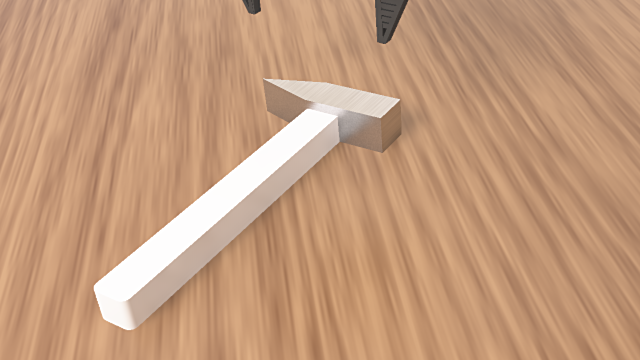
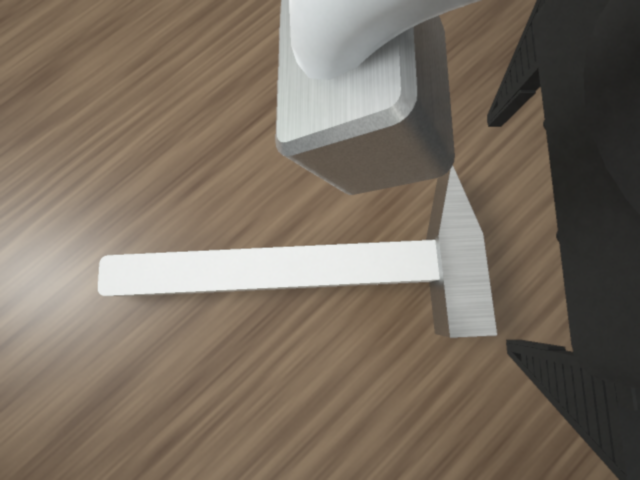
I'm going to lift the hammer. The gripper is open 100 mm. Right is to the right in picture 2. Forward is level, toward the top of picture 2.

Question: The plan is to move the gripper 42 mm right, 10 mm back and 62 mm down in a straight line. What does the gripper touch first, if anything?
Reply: Nothing
